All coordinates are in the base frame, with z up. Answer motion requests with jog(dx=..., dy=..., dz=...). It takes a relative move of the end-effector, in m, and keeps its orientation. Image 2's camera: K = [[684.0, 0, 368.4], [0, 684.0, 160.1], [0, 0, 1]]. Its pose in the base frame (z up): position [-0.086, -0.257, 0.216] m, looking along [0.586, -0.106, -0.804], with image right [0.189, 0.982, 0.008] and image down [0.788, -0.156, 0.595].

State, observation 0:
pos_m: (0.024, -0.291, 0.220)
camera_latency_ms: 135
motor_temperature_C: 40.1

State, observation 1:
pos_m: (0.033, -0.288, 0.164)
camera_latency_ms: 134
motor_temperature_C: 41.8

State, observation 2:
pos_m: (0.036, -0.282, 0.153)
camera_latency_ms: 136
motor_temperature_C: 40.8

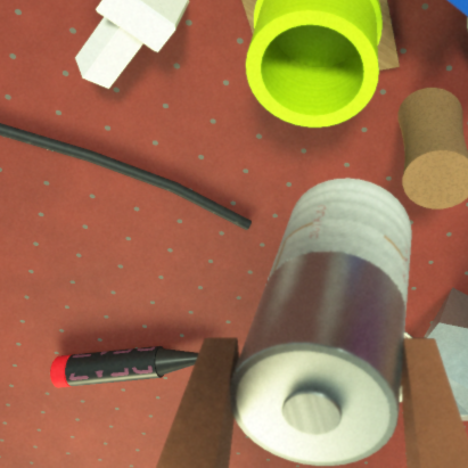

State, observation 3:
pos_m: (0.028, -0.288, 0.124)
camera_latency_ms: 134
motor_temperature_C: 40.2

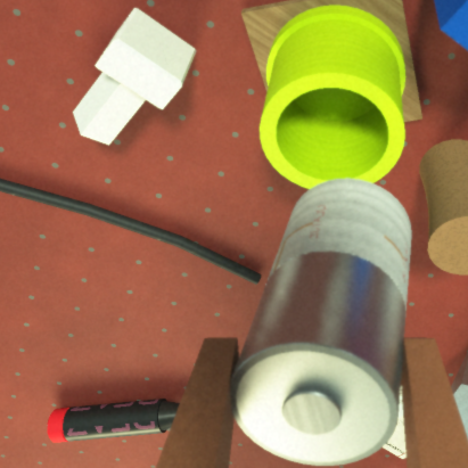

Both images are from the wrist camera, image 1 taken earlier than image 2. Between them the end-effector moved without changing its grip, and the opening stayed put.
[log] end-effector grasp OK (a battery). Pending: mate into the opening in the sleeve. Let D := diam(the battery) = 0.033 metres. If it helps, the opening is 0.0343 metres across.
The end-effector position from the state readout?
(0.028, -0.288, 0.124)
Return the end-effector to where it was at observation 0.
jog(dx=-0.004, dy=-0.003, dz=0.096)
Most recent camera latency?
134 ms
